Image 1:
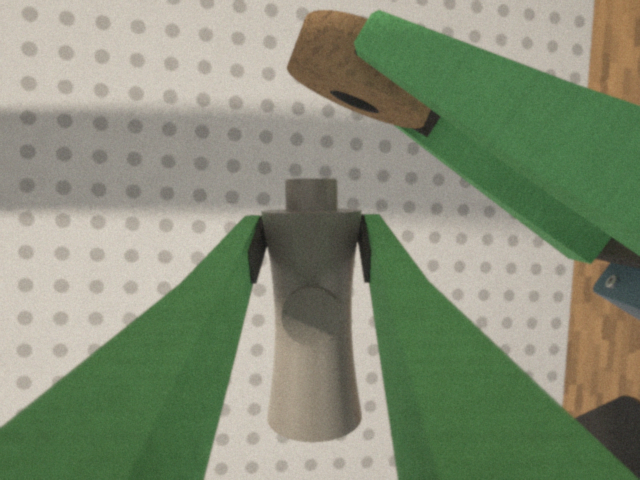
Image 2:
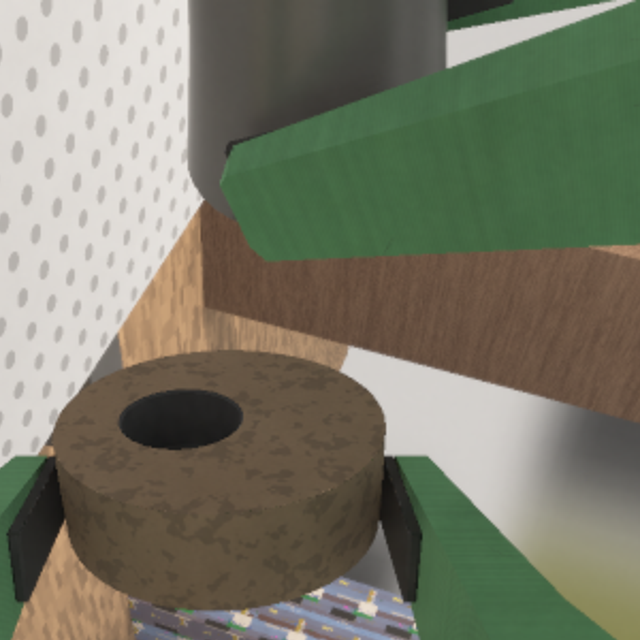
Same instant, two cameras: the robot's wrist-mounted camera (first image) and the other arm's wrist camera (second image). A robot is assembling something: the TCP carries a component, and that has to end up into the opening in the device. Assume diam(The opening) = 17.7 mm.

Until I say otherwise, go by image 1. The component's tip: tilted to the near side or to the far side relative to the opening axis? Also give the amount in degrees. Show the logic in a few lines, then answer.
If it were straight, the component would be seen about 91° from end-on
It's seen about 88° from end-on
Its back end leans 91 - 88 = 3° to the near side, so its tip points to the far side
Final answer: far side, 3 degrees
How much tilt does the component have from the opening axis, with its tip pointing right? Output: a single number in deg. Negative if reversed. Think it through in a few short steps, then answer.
Tip at [311, 179]
50 mm back along its center line: [313, 335]
If it were straight, that would be at [253, 322]
The difference has a component of 59.9 px right
At about 3.08 px/mm, that's 59.9 / 3.08 = 19.4 mm
Its back end leans asin(19.4 / 50) = 23° that way, so its tip points left
Final answer: -23
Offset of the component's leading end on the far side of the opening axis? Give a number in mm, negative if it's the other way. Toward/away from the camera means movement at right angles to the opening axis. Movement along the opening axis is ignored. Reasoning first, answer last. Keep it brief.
Image 1: tip at [311, 179], opening at [354, 102]
Image 2: tip at [317, 213], opening at [181, 417]
Let g be the gap along the axis, d the offset away from image 1's camera, and s the offset to the right in image 1
s ≈ -3.7 mm
In image 1 it looks 25.8 mm out along the axis: 0.98 g + 0.18 d = 25.8
In image 2 it looks 19.5 mm across the axis (right is positive): -0.95 d - 0.32 s = 19.5
Solving: g = 29.9 mm, d = -19.3 mm
Final answer: -19.3
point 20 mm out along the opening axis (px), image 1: [332, 156]
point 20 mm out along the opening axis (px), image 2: [171, 287]
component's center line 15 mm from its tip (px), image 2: [316, 107]
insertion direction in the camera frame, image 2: [0.02, 0.82, 0.57]
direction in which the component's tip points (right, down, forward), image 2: [0.07, 0.53, 0.84]
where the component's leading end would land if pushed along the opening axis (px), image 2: [314, 417]
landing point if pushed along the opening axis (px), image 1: [348, 86]
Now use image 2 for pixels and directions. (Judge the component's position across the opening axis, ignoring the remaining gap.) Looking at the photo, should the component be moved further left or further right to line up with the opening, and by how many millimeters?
Further left, 19.6 mm
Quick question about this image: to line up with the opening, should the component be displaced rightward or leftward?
It should be displaced leftward.
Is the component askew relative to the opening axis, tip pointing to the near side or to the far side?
far side
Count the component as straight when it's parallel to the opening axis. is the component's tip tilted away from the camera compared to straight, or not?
yes
